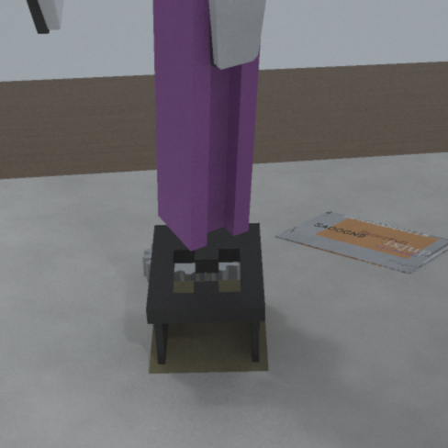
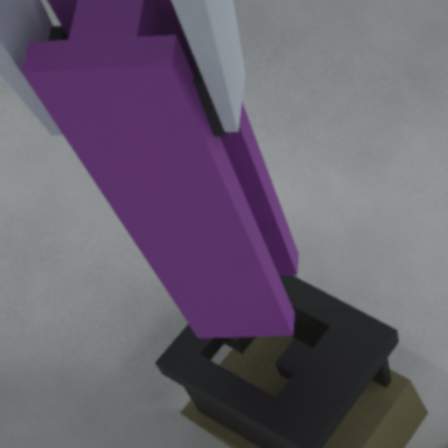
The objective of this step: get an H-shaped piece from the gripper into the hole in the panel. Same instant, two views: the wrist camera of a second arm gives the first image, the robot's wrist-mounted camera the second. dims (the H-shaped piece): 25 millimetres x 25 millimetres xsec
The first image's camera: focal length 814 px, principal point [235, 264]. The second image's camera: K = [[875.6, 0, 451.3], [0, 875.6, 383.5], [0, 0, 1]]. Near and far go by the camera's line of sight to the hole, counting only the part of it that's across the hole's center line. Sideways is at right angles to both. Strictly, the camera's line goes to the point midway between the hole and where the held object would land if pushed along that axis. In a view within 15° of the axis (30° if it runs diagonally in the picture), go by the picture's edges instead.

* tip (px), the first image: [202, 223]
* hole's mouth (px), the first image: [206, 270]
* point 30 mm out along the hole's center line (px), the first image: [203, 207]
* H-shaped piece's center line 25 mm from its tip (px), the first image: [203, 167]
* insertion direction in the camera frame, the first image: [0.02, 0.78, 0.63]
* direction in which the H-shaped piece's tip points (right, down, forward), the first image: [-0.04, 0.77, 0.64]
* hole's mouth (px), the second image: [265, 340]
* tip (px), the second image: [249, 295]
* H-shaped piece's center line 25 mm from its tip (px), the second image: [223, 242]
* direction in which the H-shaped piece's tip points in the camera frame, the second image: [0.05, 0.42, 0.91]
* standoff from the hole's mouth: 0.0230 m
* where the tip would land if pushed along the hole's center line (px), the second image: [266, 338]
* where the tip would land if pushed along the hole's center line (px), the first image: [205, 270]
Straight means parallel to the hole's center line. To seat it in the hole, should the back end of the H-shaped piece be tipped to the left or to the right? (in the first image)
left
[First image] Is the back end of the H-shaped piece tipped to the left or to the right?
right
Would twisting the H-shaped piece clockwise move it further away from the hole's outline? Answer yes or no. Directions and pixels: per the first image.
No
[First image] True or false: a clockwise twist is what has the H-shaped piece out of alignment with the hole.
False
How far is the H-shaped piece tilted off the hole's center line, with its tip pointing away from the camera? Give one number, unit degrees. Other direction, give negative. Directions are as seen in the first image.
1
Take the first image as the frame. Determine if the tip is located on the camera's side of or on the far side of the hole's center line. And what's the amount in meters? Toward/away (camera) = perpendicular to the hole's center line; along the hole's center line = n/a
0.0000 m
